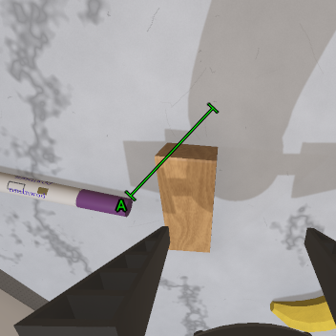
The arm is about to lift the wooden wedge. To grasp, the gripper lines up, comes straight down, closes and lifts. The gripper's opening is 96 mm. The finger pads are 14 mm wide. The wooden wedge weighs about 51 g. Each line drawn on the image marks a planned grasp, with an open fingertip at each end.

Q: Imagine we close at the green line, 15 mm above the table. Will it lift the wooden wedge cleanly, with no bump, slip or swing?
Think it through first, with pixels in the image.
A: Open fingertips: (130, 195) and (212, 108)
Way in: clear.
The fingers overlap it by 21 mm from their tips.
They meet a corner or a slope.
That's too steep for friction to hold.
Answer: No.
